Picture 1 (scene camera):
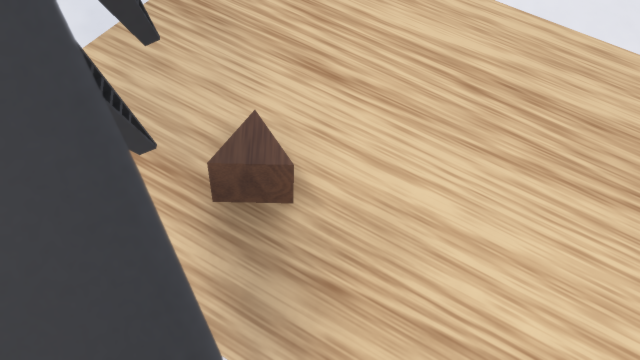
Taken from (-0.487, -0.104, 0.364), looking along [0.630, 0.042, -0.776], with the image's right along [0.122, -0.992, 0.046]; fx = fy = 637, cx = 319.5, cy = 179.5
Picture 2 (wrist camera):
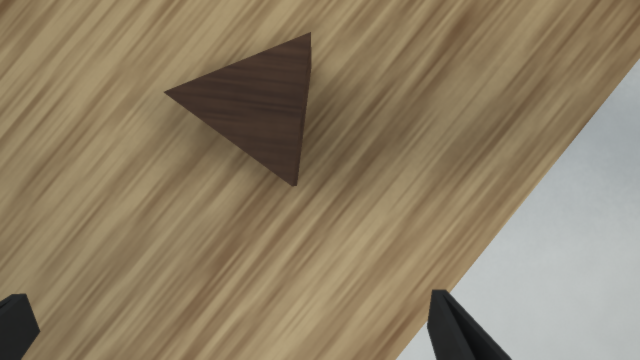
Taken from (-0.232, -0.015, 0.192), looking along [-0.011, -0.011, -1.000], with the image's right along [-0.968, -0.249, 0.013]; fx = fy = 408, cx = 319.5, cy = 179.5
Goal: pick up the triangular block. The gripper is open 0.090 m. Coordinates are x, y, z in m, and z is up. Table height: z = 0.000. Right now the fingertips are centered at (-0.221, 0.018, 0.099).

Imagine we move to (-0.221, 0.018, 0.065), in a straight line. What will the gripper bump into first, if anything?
Nothing
